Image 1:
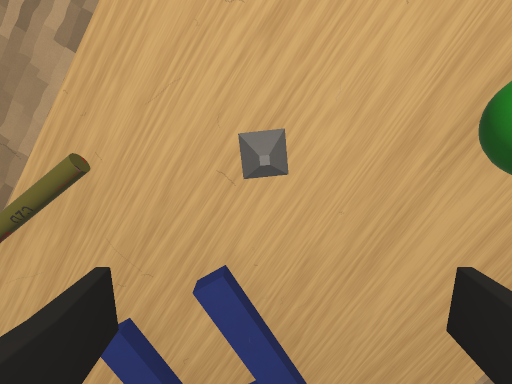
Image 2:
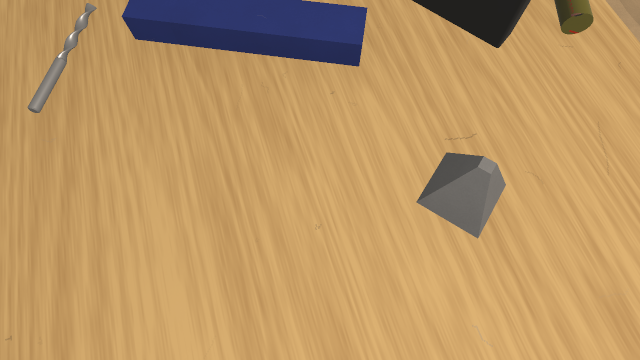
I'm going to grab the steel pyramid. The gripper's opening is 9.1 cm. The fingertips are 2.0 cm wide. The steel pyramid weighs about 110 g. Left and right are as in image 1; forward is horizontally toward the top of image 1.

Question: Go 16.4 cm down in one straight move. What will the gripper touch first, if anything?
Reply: The table
